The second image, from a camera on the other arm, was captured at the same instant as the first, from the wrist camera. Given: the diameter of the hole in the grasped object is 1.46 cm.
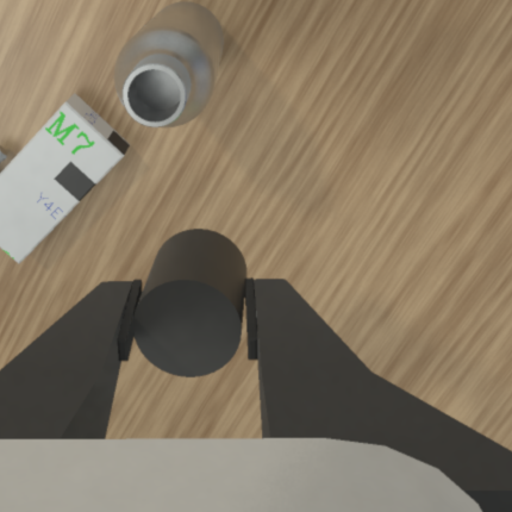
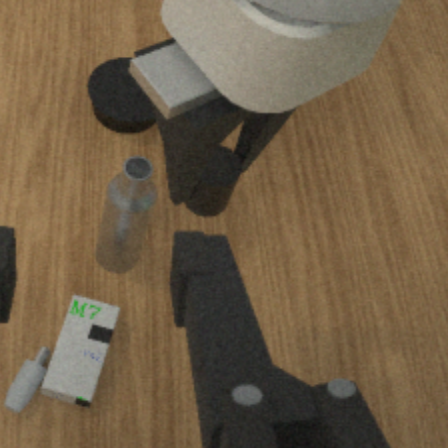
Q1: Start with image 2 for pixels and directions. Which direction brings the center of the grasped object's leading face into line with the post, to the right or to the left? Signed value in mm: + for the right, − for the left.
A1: -30.7

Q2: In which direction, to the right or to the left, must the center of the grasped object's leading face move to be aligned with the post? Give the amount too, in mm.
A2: left, 30.7 mm

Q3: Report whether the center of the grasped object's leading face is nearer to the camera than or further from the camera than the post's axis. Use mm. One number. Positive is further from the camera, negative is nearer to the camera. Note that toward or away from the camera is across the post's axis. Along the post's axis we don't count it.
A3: -14.9

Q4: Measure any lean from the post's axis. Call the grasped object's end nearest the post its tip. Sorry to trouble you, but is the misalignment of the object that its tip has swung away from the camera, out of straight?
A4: Yes
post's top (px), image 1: (154, 96)
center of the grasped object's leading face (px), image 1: (200, 272)
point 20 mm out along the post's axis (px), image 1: (141, 117)
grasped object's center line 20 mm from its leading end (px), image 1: (189, 317)
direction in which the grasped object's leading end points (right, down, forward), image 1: [0.11, -0.35, 0.93]
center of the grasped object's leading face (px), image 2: (205, 197)
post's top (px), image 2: (138, 167)
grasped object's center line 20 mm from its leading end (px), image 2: (214, 171)
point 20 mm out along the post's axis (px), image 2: (144, 141)
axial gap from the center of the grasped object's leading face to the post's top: 15.7 mm
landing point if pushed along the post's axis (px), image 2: (198, 215)
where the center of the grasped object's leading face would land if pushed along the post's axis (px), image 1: (204, 243)
